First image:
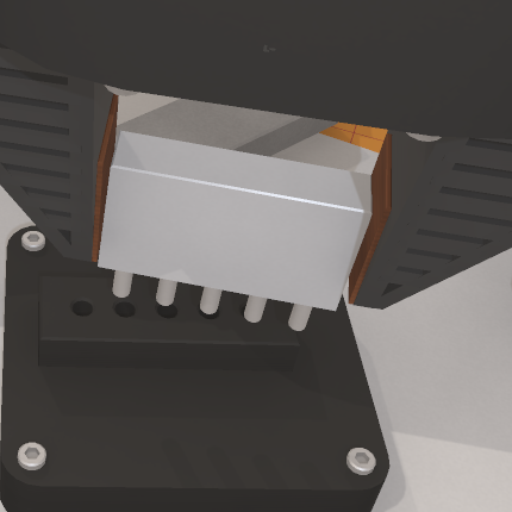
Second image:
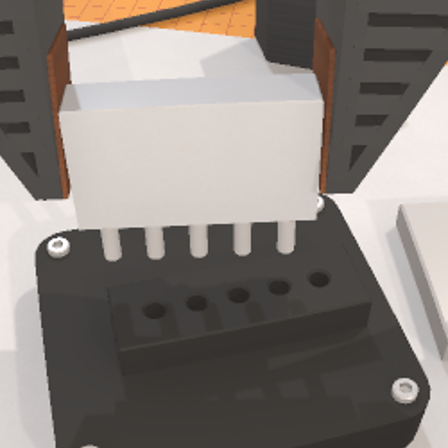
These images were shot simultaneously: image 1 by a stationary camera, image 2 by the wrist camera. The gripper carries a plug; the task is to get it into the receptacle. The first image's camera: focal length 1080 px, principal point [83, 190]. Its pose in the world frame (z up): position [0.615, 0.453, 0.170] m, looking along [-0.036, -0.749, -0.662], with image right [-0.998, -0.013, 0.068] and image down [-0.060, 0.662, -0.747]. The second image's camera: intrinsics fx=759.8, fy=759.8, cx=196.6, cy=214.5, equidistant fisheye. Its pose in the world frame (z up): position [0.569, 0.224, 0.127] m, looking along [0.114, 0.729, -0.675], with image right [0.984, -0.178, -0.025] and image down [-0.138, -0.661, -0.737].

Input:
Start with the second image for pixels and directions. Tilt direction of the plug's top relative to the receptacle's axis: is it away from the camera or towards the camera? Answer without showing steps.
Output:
away
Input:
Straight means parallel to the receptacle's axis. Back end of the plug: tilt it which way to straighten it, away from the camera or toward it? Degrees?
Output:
Toward the camera, 3°
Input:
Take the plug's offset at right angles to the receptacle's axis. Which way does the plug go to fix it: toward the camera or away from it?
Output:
Toward the camera, 4 mm.
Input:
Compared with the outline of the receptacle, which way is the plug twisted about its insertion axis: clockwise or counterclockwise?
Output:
It's twisted clockwise.
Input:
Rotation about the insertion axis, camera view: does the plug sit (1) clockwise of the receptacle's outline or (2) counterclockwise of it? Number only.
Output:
1
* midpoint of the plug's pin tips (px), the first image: [208, 307]
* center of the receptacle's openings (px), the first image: [167, 308]
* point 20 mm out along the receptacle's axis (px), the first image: [181, 232]
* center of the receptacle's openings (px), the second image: [238, 293]
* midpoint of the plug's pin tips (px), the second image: [199, 251]
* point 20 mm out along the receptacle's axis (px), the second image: [240, 214]
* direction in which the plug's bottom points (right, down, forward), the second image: [0.04, 0.77, 0.64]
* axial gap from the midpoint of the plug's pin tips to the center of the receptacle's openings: 7 mm
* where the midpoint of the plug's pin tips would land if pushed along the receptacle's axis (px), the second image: [200, 277]
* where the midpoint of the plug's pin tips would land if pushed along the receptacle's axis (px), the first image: [203, 333]
